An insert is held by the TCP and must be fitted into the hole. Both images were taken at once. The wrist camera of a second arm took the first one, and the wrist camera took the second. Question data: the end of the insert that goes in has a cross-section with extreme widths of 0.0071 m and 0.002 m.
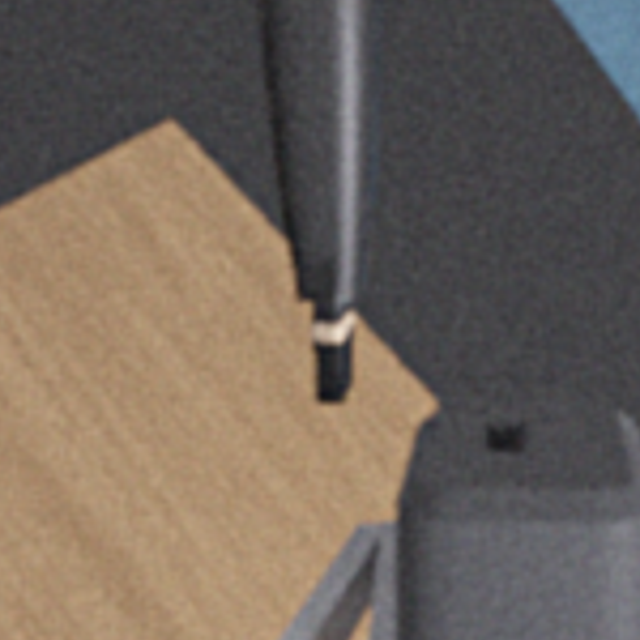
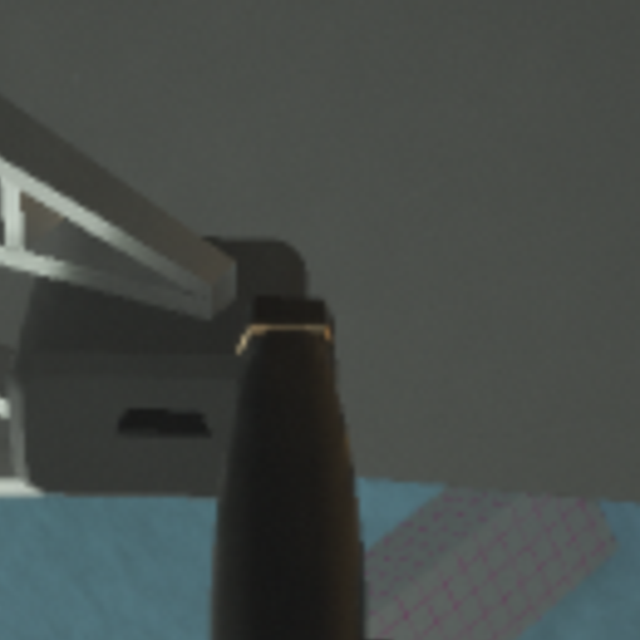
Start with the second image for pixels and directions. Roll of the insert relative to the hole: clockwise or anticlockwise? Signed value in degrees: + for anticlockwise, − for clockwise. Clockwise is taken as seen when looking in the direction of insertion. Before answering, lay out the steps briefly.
Across its leading end, its midline runs from (242, 306) to (333, 308)
Matched to the hole, that would run from (242, 306) to (333, 308)
So it's rolled about 0°
Final answer: 0
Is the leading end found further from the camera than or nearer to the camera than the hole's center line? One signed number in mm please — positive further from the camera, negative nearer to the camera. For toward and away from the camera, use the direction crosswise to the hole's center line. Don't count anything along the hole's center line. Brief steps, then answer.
The second image: leading end at (288, 307), hole at (163, 423)
The first image: leading end at (334, 394), hole at (503, 436)
Let g be the gap along the axis, d the offset away from the second image's camera, and s the offset to the right in the second image
s ≈ 9.0 mm
In the second image it looks -9.8 mm out along the axis: 0.6 g + 0.8 d - 0.04 s = -9.8
In the first image it looks 2.7 mm out along the axis: 0.97 g - 0.02 d + 0.25 s = 2.7
Solving: g = 0.2 mm, d = -12.0 mm
Final answer: -12.0
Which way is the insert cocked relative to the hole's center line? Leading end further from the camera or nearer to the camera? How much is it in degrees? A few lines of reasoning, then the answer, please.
If it were straight, the insert would be seen about 33° from end-on
It's seen about 31° from end-on
Its tail end leans 33 - 31 = 2° nearer to the camera, so its leading end points further from the camera
Final answer: 2 deg further
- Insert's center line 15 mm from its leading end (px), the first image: (327, 169)
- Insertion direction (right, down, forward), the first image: [-0.01, 1.00, 0.06]
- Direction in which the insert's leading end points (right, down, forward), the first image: [0.03, 1.00, 0.05]
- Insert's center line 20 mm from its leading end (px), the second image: (288, 460)
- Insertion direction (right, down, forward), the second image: [0.01, -0.51, 0.86]
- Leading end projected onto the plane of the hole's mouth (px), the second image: (288, 305)
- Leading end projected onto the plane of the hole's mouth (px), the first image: (334, 397)
